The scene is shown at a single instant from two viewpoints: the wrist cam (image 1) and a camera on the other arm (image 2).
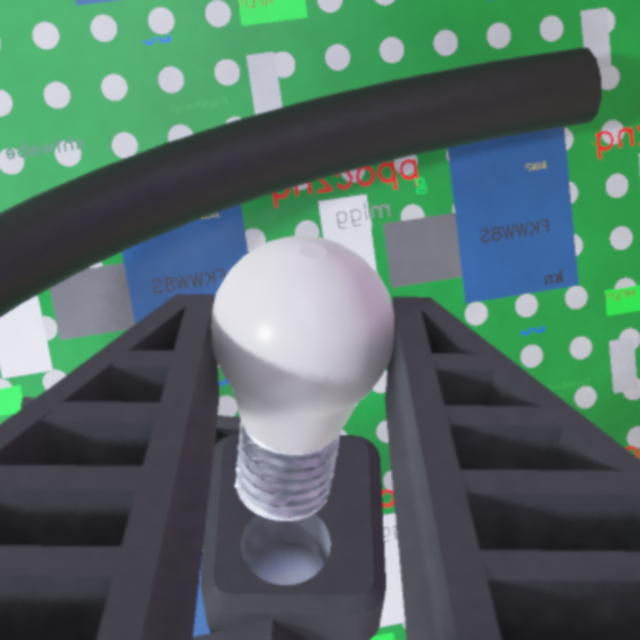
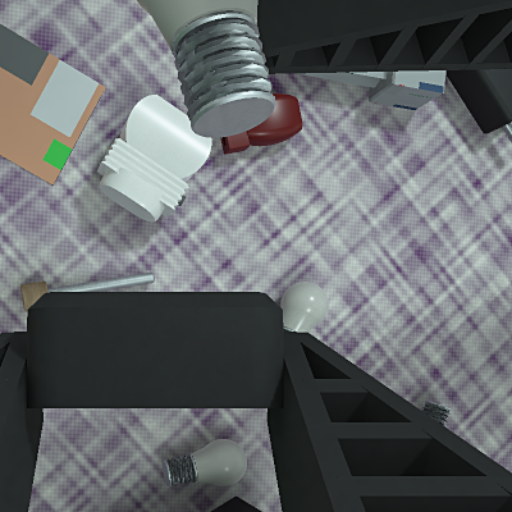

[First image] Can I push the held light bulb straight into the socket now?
Not yet. Swing the held light bulb's rear end 6 deg left and 12 deg to the near side, pivoting on its leading end. Move the held light bulb 6 mm to the far side. Then guide it straight in.
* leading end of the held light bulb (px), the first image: [283, 487]
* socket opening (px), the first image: [285, 543]
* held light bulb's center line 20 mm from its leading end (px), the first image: [296, 382]
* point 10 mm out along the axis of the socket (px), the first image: [285, 515]
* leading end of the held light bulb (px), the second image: [233, 118]
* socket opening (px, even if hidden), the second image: [196, 301]
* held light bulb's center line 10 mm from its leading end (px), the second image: [219, 59]
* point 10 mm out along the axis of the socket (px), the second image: [196, 237]
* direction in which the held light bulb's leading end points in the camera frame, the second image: [0.22, 0.97, -0.11]
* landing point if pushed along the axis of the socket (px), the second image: [233, 301]
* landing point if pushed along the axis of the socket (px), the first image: [284, 574]

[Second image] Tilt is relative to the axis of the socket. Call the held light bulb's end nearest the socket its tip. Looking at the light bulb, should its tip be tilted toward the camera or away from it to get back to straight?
away

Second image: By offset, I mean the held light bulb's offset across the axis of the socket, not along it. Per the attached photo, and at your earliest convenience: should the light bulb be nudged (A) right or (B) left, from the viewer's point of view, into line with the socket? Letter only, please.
B

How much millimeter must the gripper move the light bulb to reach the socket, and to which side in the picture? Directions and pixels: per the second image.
6 mm to the left
